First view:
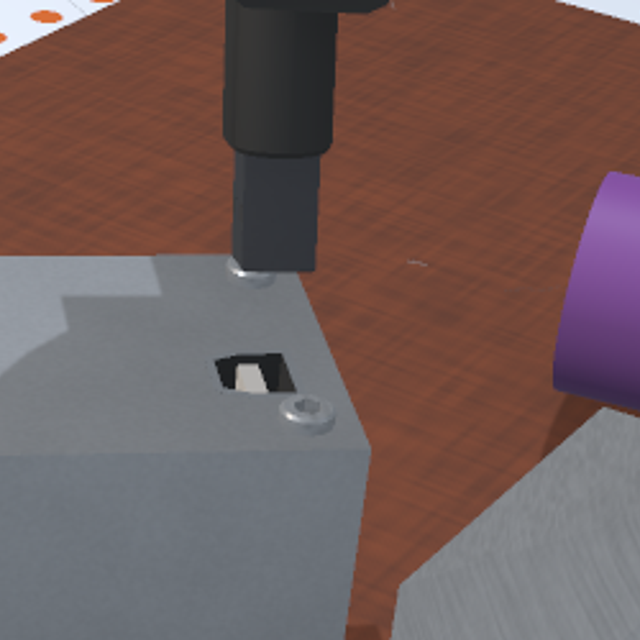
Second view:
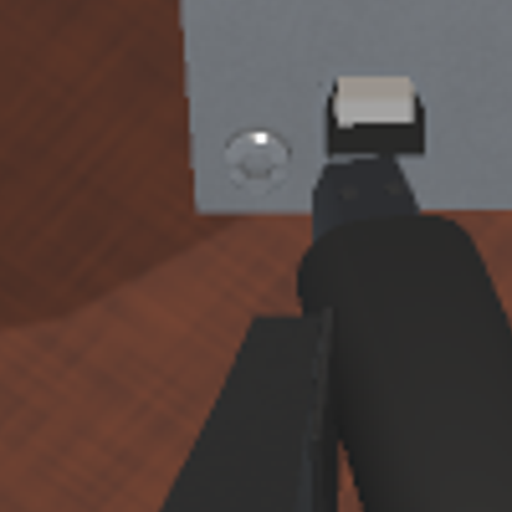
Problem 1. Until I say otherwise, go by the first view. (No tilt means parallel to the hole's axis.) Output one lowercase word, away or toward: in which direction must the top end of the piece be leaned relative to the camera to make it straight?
toward
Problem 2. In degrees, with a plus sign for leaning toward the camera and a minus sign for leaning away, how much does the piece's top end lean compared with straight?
-11.9°
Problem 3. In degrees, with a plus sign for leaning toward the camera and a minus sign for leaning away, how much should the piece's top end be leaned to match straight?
+11.9°
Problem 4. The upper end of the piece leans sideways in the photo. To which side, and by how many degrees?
Left, 4.0°
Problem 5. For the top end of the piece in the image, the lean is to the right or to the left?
left
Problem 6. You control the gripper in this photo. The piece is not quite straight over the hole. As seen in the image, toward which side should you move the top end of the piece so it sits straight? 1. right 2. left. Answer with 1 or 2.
1
